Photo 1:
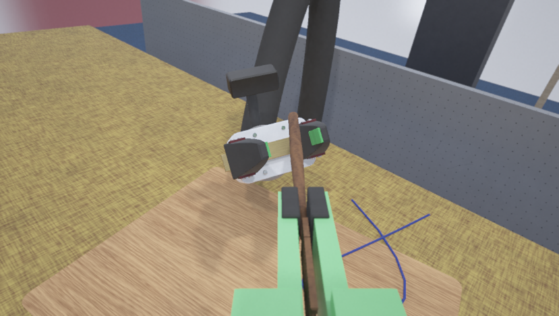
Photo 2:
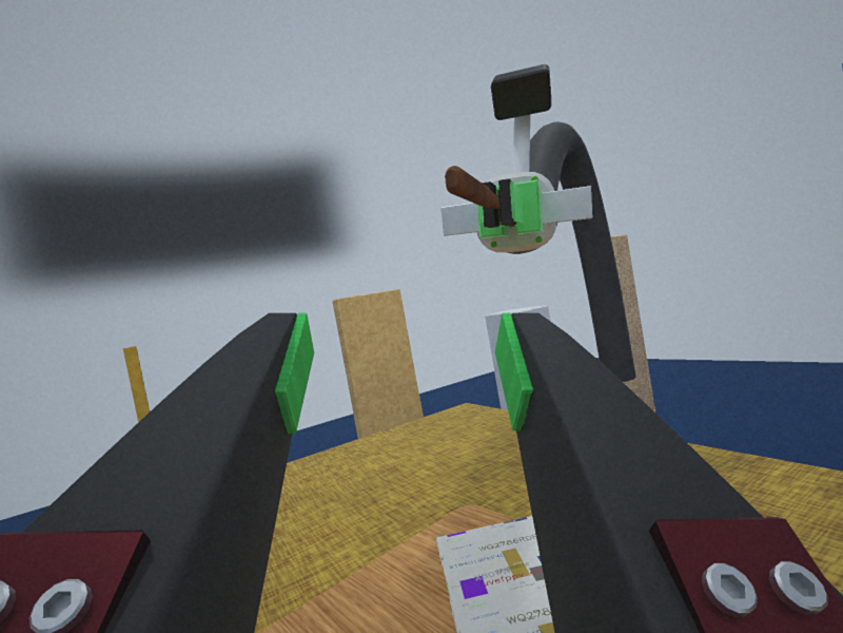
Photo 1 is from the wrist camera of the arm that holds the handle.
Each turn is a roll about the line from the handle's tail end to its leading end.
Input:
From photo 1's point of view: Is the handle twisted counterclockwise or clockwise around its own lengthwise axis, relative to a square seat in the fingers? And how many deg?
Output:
clockwise, 0.1 degrees
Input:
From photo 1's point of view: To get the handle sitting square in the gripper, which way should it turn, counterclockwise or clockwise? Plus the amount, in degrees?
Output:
counterclockwise, 0.1 degrees
